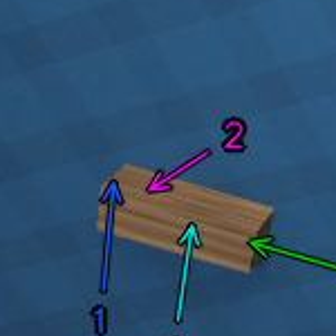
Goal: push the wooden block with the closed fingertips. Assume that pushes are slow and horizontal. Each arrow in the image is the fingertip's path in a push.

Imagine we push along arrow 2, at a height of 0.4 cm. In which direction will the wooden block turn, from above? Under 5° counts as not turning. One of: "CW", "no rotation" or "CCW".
CCW
